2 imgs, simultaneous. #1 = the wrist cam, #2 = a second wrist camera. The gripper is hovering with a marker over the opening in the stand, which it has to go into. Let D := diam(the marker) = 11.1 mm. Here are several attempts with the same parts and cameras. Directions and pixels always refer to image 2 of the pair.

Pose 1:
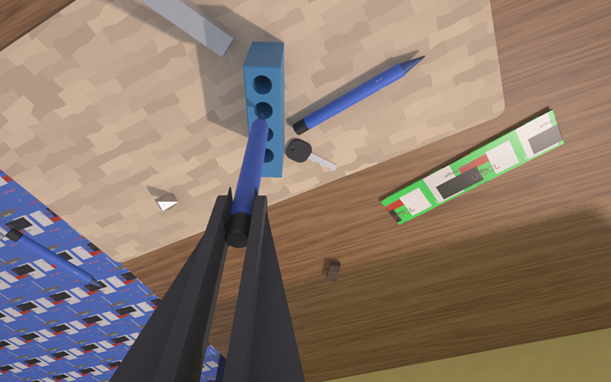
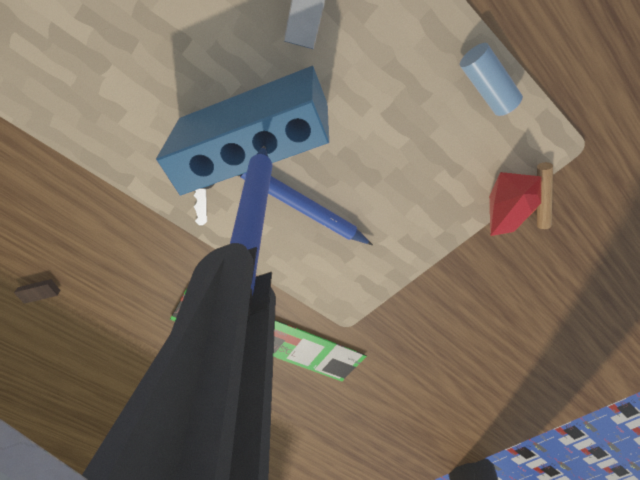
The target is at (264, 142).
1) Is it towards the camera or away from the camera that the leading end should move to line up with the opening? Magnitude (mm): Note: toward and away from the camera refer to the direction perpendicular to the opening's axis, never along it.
0.0 mm
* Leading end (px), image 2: (264, 146)

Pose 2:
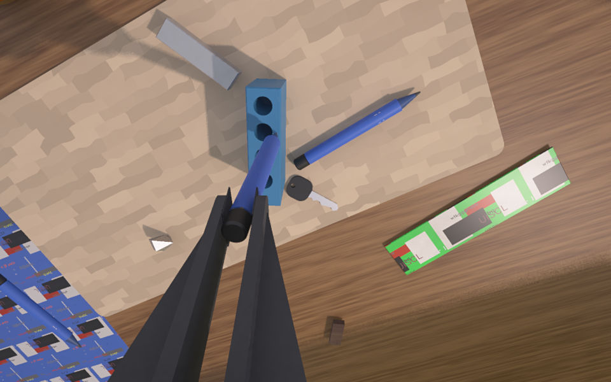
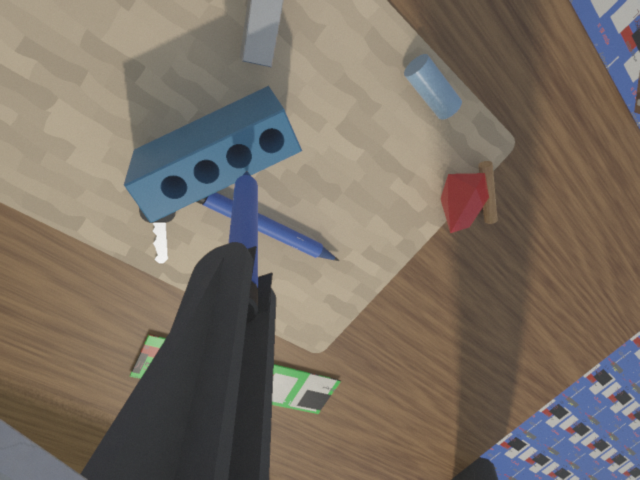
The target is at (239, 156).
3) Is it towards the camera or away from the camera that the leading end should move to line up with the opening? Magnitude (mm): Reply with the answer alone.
Towards, 8.9 mm
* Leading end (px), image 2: (246, 171)

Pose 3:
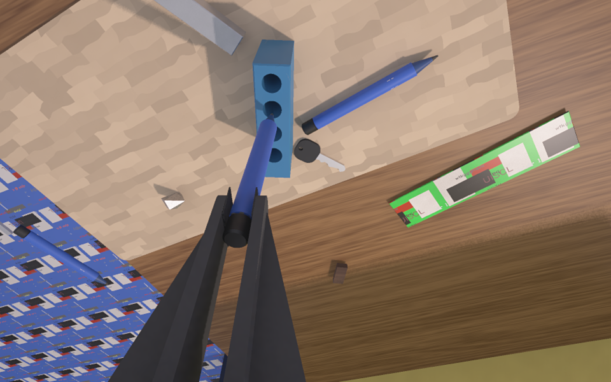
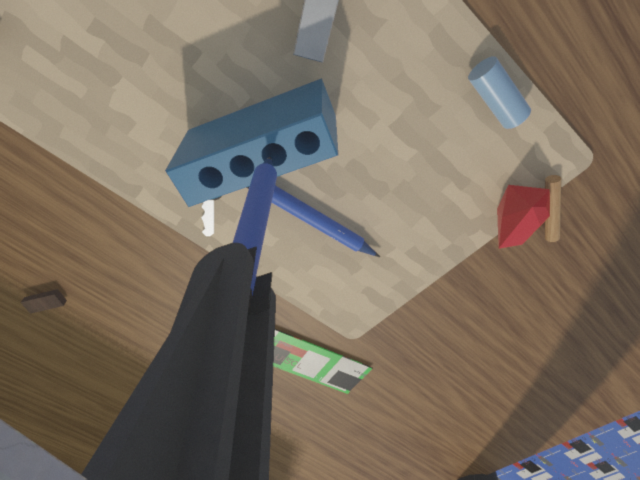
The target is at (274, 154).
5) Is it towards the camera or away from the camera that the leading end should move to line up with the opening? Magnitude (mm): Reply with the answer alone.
Towards, 1.3 mm
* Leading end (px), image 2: (269, 157)
